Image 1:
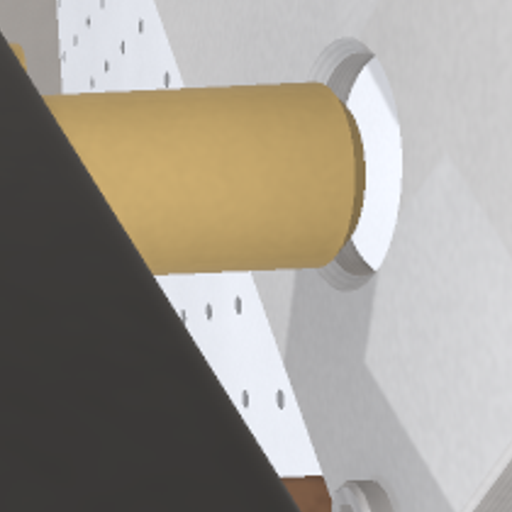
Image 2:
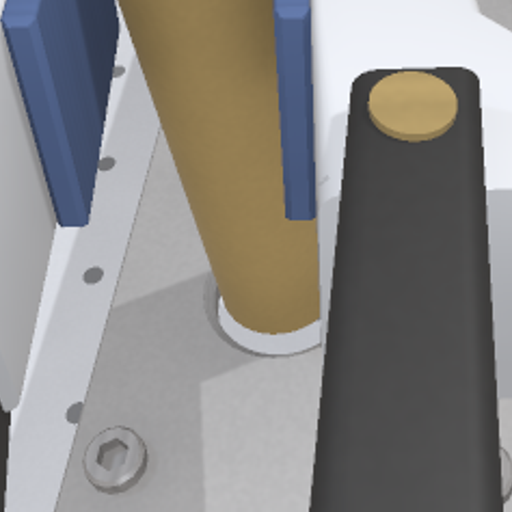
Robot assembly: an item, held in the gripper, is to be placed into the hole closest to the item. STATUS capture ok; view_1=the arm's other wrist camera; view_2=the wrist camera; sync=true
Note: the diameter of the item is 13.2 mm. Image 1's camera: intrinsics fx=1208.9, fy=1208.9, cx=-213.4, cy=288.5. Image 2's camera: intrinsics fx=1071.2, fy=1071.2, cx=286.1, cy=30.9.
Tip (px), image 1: (331, 174)
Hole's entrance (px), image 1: (341, 165)
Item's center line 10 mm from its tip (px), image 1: (190, 181)
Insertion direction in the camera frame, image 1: [1.00, -0.04, -0.03]
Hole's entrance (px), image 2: (282, 285)
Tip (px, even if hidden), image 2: (282, 288)
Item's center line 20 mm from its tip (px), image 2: (248, 170)
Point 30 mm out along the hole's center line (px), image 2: (230, 98)
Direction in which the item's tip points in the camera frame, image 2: [0.16, 0.73, 0.66]
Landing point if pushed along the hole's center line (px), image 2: (283, 293)
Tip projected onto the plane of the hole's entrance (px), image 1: (346, 174)
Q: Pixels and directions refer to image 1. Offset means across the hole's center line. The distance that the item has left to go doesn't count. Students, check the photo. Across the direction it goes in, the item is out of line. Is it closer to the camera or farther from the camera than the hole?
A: Closer
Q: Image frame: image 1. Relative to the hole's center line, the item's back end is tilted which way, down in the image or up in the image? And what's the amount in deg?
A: 0°
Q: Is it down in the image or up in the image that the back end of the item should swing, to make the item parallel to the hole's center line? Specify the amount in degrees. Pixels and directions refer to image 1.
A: 0°
